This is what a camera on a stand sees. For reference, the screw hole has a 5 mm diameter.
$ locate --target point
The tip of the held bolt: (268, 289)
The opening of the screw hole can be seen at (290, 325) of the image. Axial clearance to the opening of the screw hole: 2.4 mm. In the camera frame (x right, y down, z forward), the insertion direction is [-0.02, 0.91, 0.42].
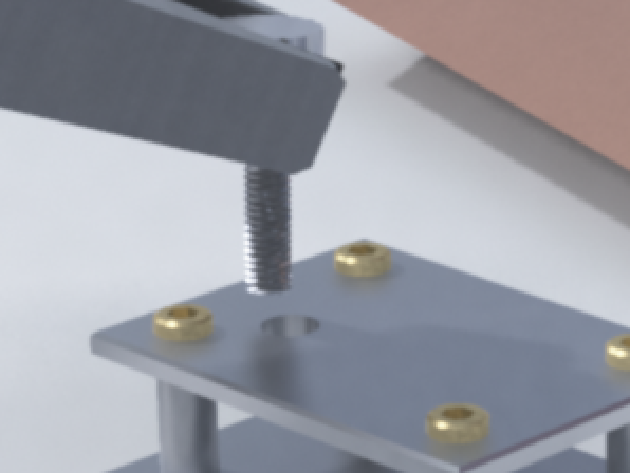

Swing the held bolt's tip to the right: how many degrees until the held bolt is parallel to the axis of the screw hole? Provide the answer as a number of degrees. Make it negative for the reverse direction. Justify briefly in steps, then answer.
Tip at (268, 289)
20 mm back along its center line: (265, 54)
If it were straight, that would be at (260, 60)
The difference has a component of 5.7 px to the right
At about 12.29 px/mm, that's 5.7 / 12.29 = 0.5 mm
Its top leans asin(0.5 / 20) = 1° that way, so its tip points to the left
=> 1
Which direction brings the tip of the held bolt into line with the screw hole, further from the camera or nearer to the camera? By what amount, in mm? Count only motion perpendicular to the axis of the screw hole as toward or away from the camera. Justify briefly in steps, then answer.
Tip at (268, 289), screw hole at (290, 325)
Gap along the axis ≈ 2.4 mm
Pushed straight in, it lands at (269, 315)
Its miss has a component of 10.4 px further from the camera
Scale that way ≈ 4.31 px/mm
Offset = 10.4 / 4.31 = 2.4 mm
=> nearer, 2.4 mm
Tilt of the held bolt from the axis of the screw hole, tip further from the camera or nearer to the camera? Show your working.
Tip at (268, 289)
20 mm back along its center line: (265, 54)
If it were straight, that would be at (260, 60)
The difference has a component of 5.9 px further from the camera
At about 3.69 px/mm, that's 5.9 / 3.69 = 1.6 mm
Its top leans asin(1.6 / 20) = 5° that way, so its tip points nearer to the camera
=> nearer
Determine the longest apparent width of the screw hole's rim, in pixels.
59 px
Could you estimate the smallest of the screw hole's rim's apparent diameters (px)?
21 px
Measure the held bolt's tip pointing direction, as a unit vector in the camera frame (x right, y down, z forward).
[-0.03, 0.94, 0.34]
